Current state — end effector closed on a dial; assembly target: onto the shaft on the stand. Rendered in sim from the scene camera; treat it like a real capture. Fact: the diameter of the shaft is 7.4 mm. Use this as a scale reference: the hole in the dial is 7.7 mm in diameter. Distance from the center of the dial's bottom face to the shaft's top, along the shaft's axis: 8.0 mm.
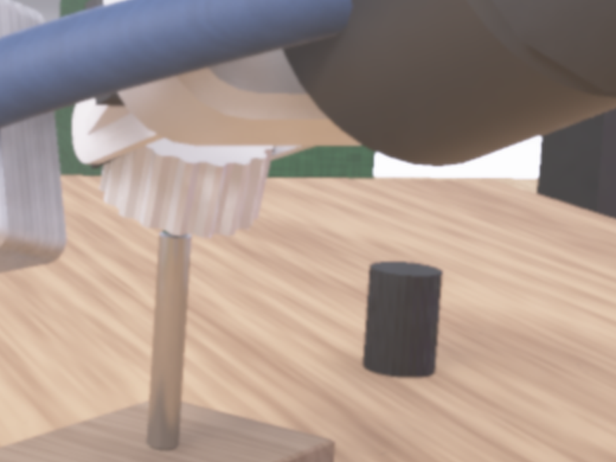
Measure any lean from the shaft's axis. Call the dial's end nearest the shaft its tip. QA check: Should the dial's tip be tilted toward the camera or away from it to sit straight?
The tip should be tilted 16° toward the camera.
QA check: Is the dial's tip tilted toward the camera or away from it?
The tip is tilted 16° away from the camera.
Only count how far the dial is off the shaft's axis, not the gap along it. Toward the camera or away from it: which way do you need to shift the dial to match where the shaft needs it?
Away
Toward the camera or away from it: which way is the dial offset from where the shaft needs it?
Toward
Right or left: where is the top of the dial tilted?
right
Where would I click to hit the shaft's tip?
(175, 232)
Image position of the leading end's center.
(179, 199)
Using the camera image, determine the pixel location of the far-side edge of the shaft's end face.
(175, 229)
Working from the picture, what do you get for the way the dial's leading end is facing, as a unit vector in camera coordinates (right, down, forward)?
[-0.17, 0.92, 0.36]
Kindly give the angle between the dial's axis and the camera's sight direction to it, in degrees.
65
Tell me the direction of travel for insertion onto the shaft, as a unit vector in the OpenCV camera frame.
[-0.06, 0.99, 0.08]
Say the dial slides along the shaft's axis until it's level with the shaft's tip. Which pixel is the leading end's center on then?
(177, 235)
